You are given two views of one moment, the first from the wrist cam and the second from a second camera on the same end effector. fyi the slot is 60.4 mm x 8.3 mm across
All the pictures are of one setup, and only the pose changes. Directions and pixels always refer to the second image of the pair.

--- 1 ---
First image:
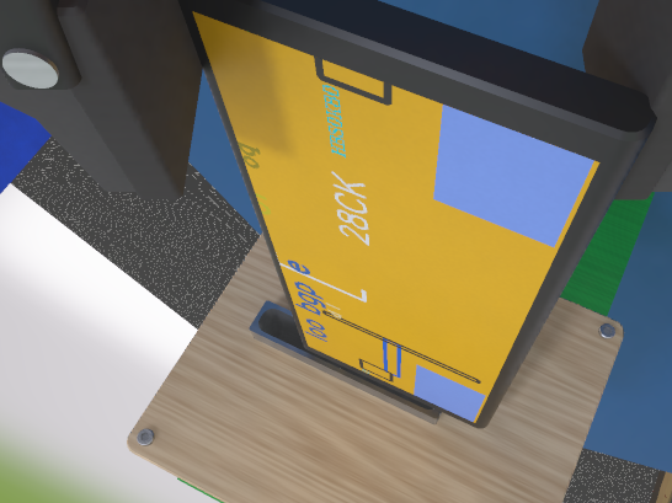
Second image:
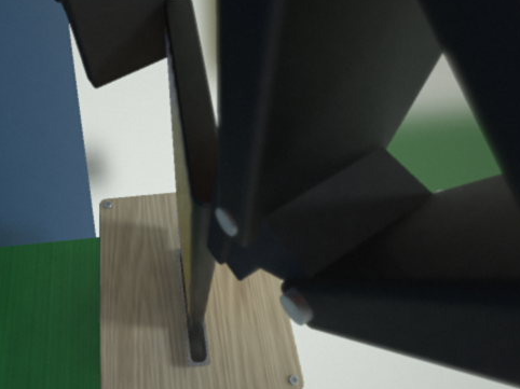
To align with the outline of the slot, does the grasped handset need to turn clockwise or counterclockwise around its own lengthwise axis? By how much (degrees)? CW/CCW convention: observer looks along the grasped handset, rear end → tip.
1 degree clockwise
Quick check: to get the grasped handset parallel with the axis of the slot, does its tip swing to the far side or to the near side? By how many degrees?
0 degrees
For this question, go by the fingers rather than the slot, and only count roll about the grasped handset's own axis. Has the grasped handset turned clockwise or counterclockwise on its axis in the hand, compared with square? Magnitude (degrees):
26 degrees clockwise
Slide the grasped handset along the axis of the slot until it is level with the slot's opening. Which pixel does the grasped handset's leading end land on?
(190, 274)
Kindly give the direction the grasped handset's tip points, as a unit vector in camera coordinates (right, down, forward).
[0.00, 0.41, 0.91]

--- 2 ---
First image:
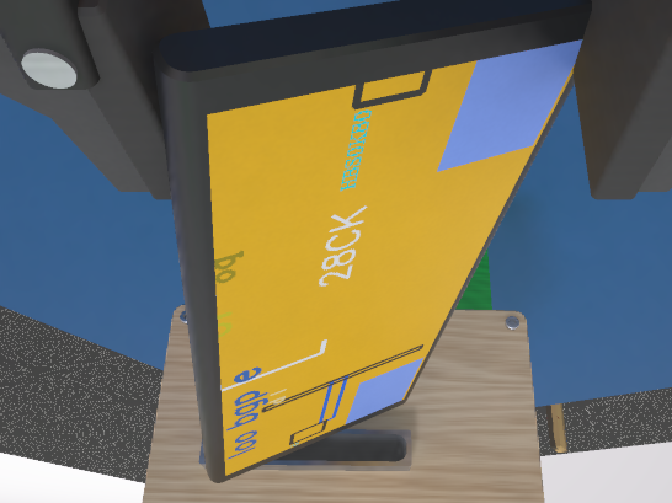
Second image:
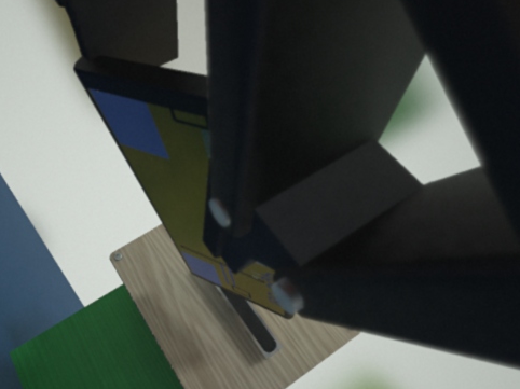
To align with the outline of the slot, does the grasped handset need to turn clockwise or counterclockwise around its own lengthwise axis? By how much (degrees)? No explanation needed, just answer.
27 degrees clockwise
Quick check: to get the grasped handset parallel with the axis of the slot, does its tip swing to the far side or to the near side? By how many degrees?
1 degree to the far side
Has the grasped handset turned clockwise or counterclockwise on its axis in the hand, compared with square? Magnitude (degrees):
28 degrees counterclockwise
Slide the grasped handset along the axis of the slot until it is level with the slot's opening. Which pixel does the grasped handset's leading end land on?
(237, 299)
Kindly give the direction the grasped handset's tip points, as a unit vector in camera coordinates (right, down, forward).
[0.22, 0.48, 0.85]

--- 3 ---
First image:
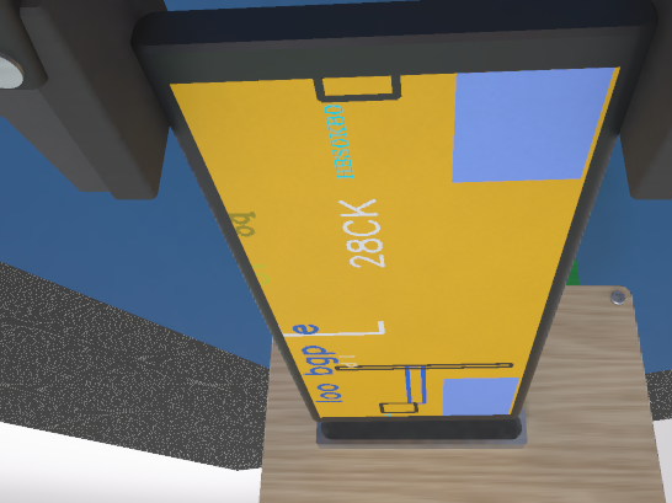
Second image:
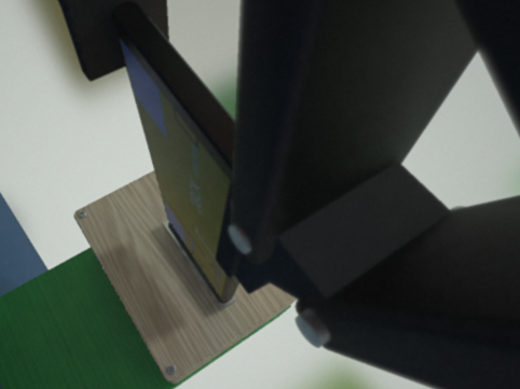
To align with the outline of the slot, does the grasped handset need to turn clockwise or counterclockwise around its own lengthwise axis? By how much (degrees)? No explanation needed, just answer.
0 degrees
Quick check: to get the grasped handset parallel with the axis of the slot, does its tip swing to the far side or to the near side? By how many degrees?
5 degrees to the near side
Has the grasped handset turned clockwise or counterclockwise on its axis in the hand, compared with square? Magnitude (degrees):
0 degrees
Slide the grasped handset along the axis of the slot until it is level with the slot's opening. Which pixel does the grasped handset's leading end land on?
(198, 263)
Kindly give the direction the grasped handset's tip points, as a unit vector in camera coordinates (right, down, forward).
[0.04, 0.33, 0.94]
